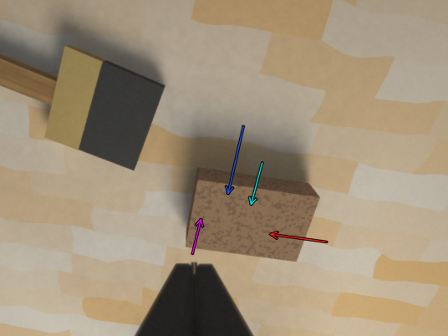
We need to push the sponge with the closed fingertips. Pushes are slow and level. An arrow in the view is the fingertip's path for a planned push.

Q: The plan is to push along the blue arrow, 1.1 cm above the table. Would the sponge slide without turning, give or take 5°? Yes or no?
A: No
